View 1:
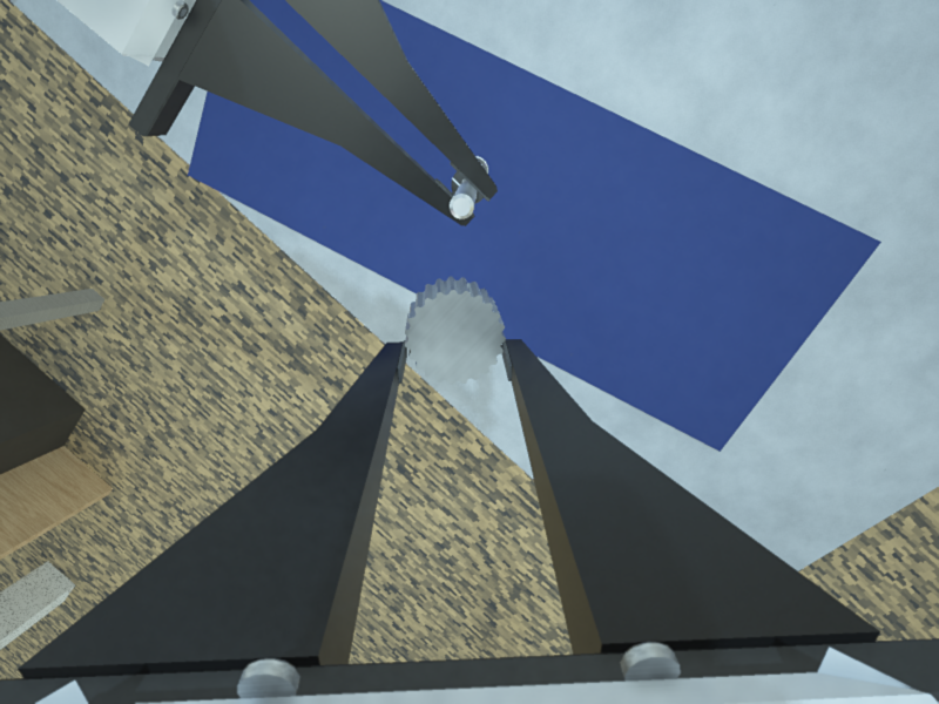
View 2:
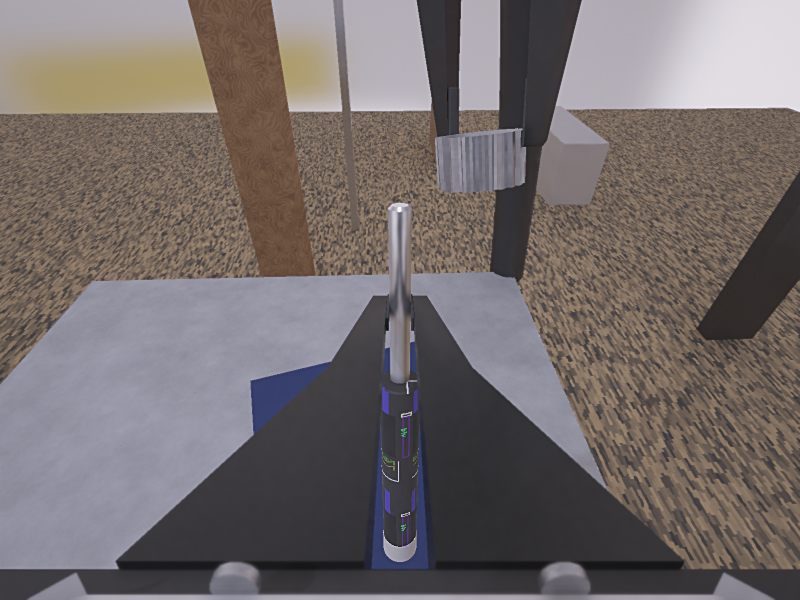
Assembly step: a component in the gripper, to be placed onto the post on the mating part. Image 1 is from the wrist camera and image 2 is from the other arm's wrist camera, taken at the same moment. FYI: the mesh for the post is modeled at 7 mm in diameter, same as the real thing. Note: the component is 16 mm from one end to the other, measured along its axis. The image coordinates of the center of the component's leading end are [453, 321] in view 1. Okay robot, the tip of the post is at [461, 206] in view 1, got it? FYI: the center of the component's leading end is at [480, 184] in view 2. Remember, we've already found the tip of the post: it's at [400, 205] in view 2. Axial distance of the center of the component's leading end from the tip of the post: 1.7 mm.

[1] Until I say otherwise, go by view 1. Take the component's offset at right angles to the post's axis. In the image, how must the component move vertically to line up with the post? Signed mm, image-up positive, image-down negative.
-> +34 mm
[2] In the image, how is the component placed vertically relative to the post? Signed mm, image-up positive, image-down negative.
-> -34 mm
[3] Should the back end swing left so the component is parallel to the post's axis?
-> Yes
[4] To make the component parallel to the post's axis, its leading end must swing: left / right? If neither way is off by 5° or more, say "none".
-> Right
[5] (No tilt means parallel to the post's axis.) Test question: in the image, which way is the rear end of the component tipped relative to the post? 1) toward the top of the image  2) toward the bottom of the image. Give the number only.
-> 1
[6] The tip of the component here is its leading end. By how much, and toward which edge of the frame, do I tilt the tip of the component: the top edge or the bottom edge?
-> 2° toward the top edge
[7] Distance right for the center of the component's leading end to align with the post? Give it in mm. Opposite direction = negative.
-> +3
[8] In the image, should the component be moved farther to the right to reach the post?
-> Yes
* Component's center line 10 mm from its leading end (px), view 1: [454, 332]
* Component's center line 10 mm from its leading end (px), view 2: [480, 152]
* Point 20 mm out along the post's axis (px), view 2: [399, 130]
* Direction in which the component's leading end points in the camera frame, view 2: [0.10, 0.91, 0.40]
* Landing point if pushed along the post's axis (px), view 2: [480, 189]
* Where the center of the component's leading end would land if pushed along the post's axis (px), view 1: [453, 319]
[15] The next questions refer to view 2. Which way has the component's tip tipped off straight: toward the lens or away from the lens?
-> Toward the lens, by 2°.
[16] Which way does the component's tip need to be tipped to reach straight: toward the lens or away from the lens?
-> Away from the lens, by 2°.
